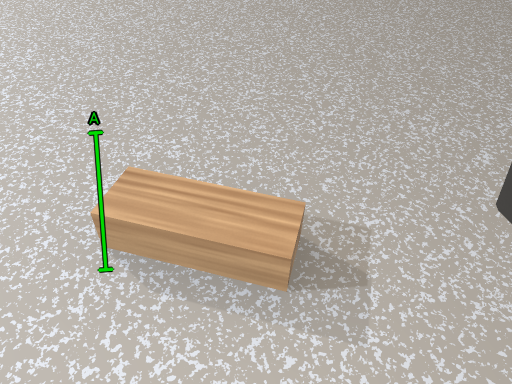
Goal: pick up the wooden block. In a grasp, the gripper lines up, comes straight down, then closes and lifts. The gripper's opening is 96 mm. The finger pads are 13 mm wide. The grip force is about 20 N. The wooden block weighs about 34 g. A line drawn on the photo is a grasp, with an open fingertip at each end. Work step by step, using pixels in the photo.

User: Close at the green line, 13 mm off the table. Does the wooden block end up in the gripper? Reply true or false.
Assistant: Open fingertips: [95, 132] and [105, 269]
Way in: clear.
The fingers overlap it by 8 mm from their tips.
They only catch its edge, so the first finger pushes it aside.
Answer: false
